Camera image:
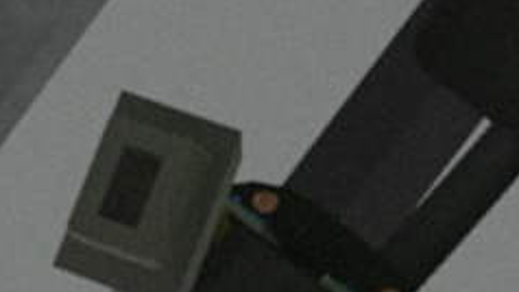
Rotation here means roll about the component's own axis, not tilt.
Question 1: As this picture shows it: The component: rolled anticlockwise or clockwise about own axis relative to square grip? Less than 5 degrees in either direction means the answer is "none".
Anticlockwise

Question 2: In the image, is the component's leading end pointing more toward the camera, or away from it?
Toward
